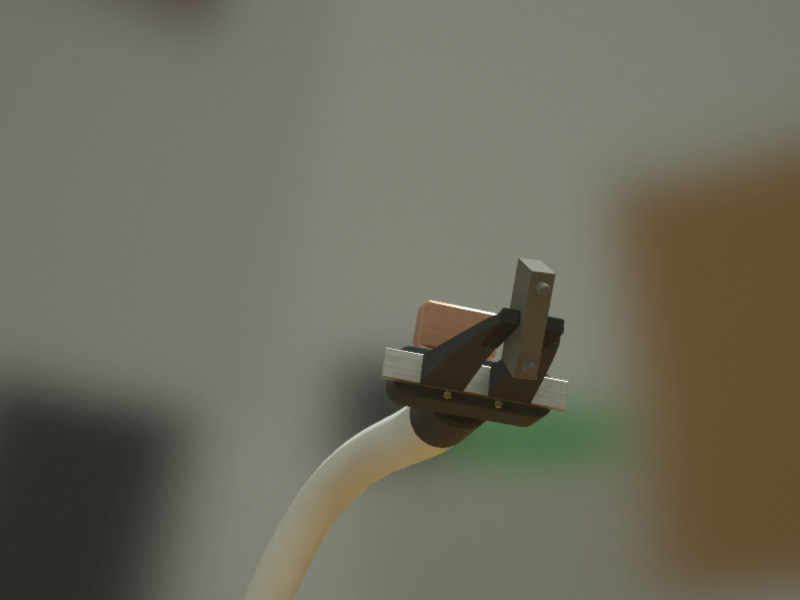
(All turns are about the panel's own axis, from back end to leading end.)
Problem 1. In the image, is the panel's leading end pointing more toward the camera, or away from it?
Toward

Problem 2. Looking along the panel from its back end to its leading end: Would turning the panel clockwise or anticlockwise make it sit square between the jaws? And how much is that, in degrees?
5° anticlockwise
